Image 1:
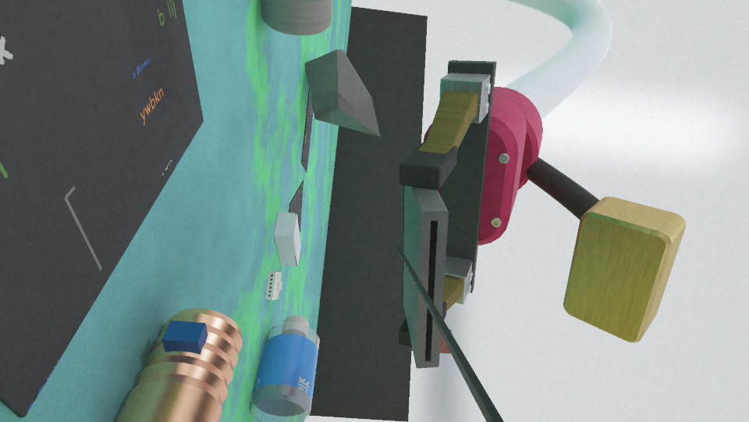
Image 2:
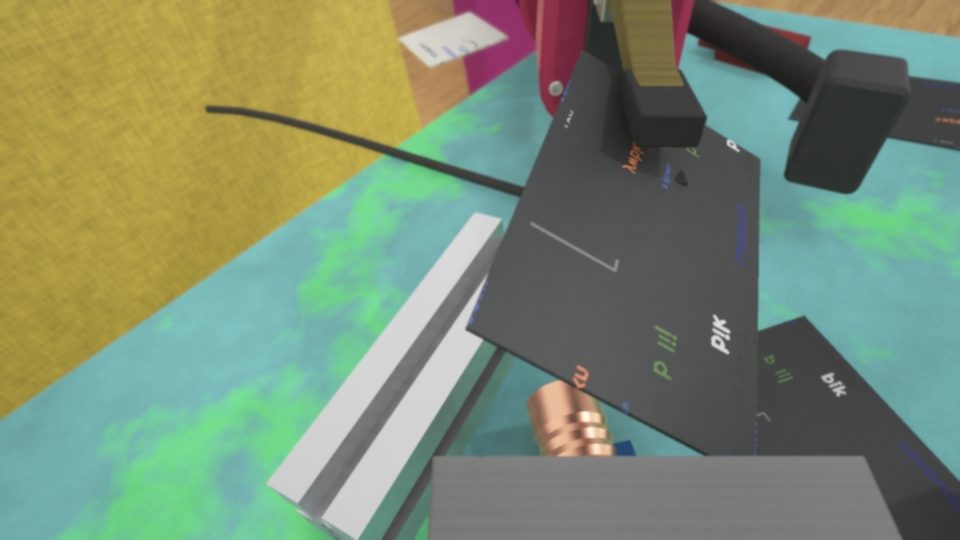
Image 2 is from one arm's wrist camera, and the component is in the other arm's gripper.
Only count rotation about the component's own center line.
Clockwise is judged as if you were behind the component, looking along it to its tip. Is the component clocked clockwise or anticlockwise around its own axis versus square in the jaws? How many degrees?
27 deg anticlockwise
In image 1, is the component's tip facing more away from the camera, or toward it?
Away
